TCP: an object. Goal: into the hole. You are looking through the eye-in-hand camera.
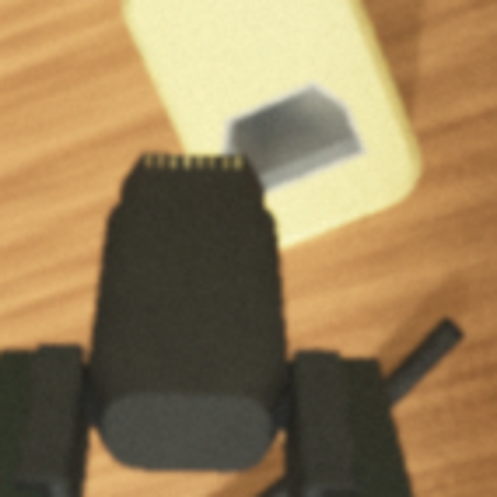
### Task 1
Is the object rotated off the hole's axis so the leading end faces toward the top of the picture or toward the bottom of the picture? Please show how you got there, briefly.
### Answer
Leading end at (192, 190)
50 mm back along its center line: (187, 419)
If it were straight, that would be at (137, 310)
The difference has a component of 115.9 px toward the bottom of the picture
At about 7.7 px/mm, that's 115.9 / 7.7 = 15.1 mm
Its tail end leans asin(15.1 / 50) = 18° that way, so its leading end points toward the top of the picture
Final answer: up
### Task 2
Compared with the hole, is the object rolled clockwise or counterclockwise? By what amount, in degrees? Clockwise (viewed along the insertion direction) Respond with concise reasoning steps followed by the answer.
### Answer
Across its leading end, its midline runs from (120, 188) to (264, 192)
Matched to the hole, that would run from (129, 216) to (258, 163)
So it's rolled about 27° clockwise
Final answer: clockwise, 27°
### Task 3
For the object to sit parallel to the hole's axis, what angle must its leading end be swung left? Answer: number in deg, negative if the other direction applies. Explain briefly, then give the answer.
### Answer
Leading end at (192, 190)
50 mm back along its center line: (187, 419)
If it were straight, that would be at (137, 310)
The difference has a component of 45.3 px right
At about 8.42 px/mm, that's 45.3 / 8.42 = 5.4 mm
Its tail end leans asin(5.4 / 50) = 6° that way, so its leading end points left
Final answer: -6
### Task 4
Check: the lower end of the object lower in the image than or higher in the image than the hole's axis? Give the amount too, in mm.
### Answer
lower, 2.5 mm
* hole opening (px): (286, 140)
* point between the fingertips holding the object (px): (187, 396)
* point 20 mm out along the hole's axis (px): (280, 169)
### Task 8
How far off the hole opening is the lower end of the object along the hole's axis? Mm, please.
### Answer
Unclear from nearly end-on: probably 12 to 32 mm. A look from the side would settle it.
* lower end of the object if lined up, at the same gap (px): (279, 178)
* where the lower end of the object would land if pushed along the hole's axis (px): (210, 151)
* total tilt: 19°
